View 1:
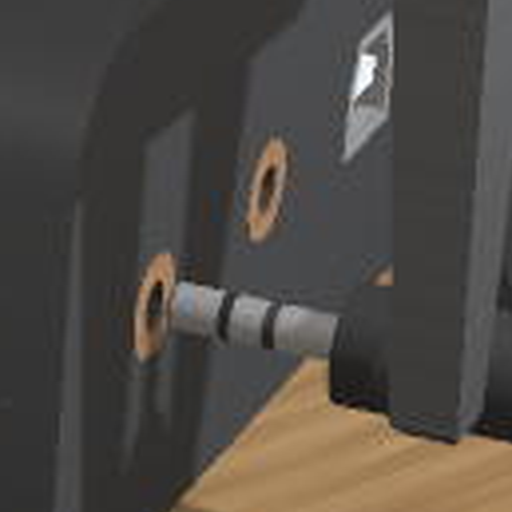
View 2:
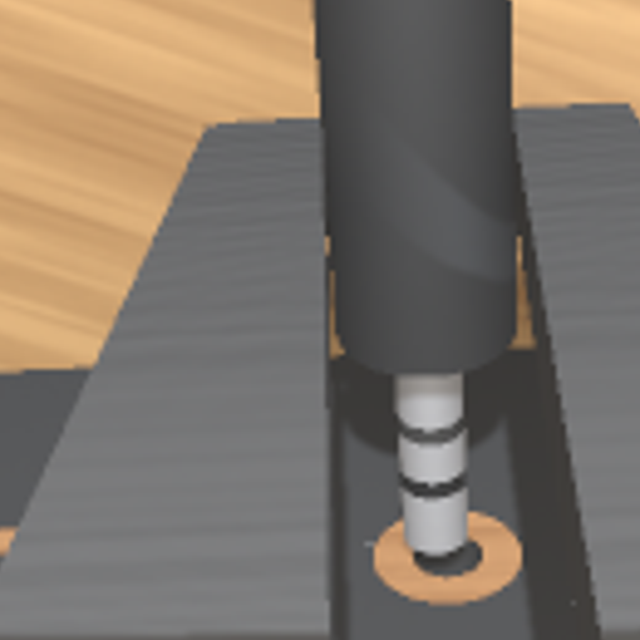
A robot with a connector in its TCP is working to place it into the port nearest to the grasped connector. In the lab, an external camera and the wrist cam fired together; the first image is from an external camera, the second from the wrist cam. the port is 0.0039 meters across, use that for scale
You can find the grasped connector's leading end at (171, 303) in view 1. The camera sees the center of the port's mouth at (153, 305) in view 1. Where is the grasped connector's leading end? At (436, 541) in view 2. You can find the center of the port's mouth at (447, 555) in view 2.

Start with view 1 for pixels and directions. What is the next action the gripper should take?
It's lined up and straight, so push it straight in.
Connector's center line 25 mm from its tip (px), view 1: (490, 373)
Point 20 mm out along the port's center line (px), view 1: (407, 361)
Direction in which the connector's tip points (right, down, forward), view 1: [-0.92, -0.22, 0.31]
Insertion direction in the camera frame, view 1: [-0.92, -0.23, 0.32]
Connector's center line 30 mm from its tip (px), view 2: (413, 48)
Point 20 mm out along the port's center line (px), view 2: (437, 243)
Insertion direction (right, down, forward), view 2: [0.06, 0.86, 0.51]
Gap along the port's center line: 1.2 mm
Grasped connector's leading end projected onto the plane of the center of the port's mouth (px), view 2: (437, 558)
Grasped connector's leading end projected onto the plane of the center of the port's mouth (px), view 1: (156, 300)
